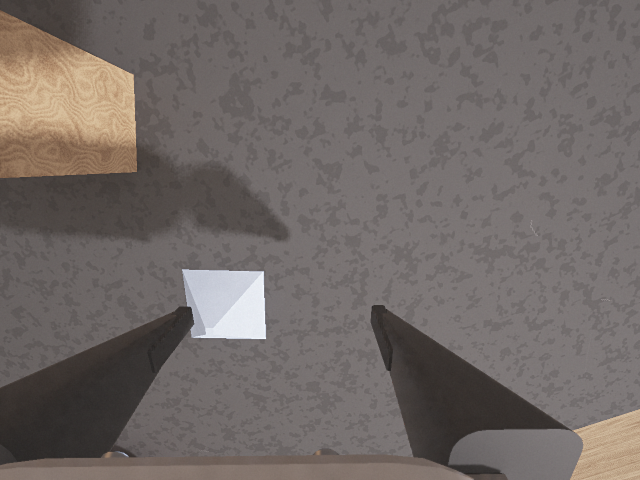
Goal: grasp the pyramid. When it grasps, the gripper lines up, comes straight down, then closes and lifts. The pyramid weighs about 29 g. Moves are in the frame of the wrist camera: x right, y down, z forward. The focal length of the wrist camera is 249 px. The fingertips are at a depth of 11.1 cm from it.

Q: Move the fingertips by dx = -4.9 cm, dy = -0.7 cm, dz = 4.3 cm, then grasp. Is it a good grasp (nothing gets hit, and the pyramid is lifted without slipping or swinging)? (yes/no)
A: no
